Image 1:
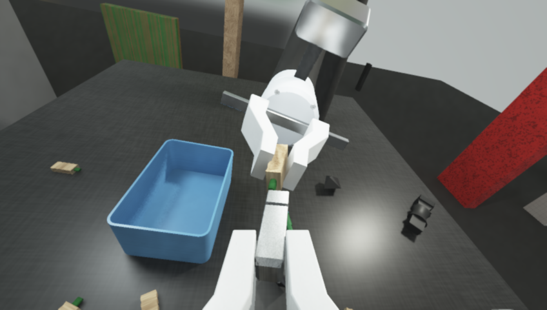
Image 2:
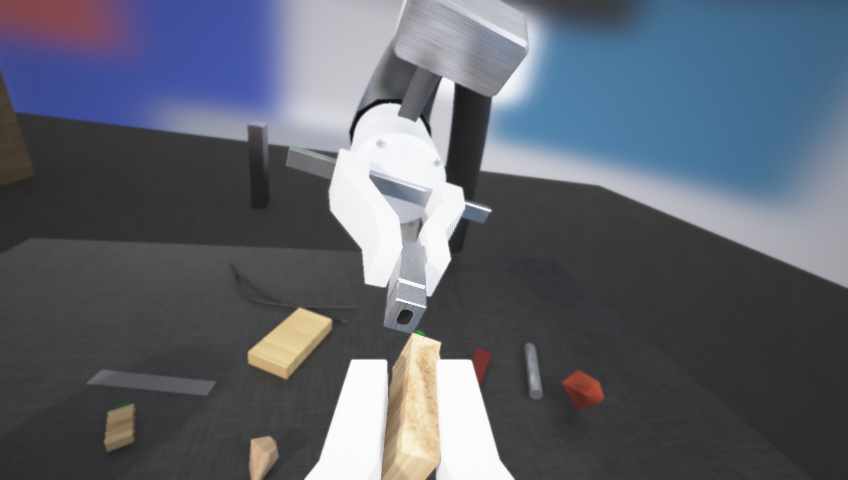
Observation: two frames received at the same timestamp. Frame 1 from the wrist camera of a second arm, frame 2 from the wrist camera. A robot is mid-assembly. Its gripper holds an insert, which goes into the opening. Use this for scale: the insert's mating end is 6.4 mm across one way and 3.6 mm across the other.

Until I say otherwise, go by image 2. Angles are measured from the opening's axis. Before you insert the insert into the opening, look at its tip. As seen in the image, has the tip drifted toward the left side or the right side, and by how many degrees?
The right side, 3 degrees
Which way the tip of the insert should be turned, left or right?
It should be turned to the left.
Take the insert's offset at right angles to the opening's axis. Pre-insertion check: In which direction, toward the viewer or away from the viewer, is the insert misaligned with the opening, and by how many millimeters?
Away from the viewer, 1.8 mm
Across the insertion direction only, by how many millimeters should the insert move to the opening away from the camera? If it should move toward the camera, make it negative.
-1.8 mm
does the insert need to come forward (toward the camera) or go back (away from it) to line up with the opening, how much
forward, 1.8 mm
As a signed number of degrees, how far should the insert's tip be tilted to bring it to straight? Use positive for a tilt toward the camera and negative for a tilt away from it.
+4°
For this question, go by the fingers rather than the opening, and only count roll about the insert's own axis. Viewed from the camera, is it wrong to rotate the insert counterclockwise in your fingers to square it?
No
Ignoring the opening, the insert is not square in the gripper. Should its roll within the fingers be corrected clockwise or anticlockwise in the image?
Anticlockwise
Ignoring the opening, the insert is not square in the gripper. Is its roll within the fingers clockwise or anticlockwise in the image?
Clockwise
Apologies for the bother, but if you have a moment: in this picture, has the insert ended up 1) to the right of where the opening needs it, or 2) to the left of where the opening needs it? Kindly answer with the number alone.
1
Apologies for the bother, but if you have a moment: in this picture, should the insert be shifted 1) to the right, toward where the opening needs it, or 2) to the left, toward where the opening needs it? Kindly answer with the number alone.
2
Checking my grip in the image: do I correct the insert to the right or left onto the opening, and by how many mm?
Left, 4.2 mm
